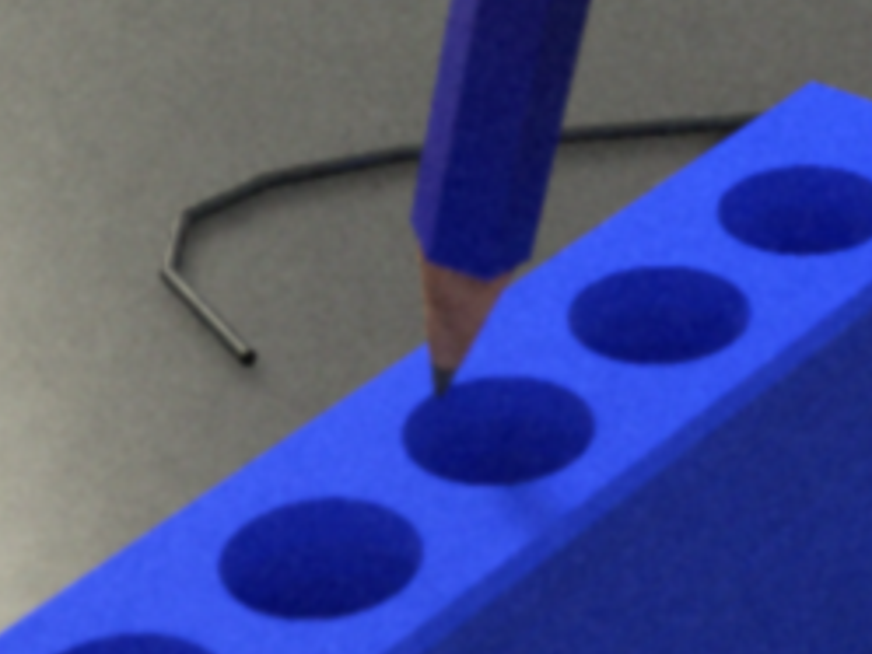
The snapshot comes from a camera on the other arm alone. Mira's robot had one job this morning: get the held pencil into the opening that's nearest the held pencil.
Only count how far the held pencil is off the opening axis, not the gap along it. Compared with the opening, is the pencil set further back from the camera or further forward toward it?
Further back
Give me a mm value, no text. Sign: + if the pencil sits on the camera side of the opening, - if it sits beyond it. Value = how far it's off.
-3.1
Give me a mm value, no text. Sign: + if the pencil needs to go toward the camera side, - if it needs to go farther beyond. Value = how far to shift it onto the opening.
3.1
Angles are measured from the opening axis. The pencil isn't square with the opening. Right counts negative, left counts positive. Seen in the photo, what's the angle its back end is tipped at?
-14°
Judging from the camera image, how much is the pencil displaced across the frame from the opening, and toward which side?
5.0 mm toward the left
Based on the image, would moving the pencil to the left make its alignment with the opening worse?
Yes
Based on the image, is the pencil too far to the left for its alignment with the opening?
Yes
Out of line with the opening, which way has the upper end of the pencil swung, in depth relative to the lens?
Toward the lens
